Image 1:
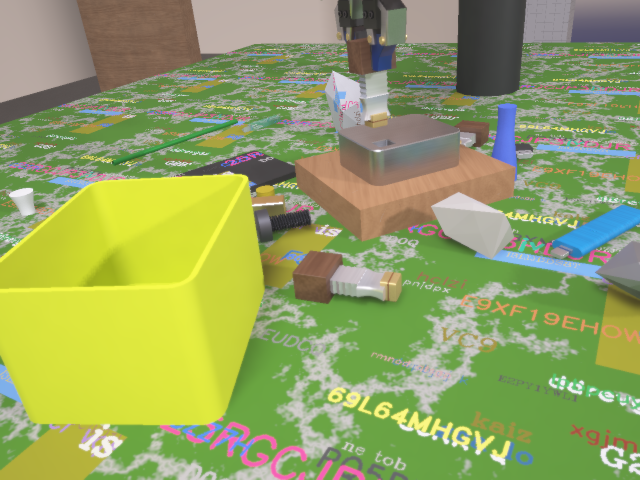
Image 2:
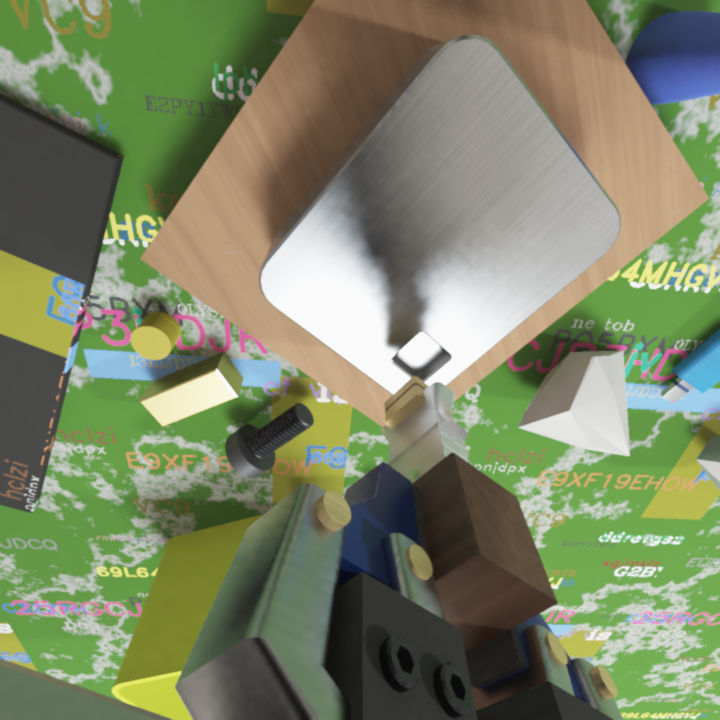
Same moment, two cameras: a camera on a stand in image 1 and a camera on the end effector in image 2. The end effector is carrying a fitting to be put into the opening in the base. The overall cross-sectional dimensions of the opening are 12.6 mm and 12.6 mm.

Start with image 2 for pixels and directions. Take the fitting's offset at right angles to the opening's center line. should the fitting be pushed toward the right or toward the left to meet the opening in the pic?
toward the right
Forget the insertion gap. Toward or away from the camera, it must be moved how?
Toward the camera
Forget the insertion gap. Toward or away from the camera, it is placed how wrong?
Too far away from the camera
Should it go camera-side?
Yes.
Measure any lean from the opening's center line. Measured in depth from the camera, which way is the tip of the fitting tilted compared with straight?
Away from the camera
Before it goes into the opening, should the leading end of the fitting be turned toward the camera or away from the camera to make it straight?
toward
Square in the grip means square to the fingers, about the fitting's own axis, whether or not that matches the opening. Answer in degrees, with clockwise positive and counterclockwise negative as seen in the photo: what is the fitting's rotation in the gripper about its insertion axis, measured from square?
-3°
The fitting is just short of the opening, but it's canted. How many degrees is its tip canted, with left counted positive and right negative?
-2°
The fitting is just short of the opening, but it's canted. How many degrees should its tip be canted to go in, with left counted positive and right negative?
+2°
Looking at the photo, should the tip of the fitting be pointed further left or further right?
It should be pointed further left.
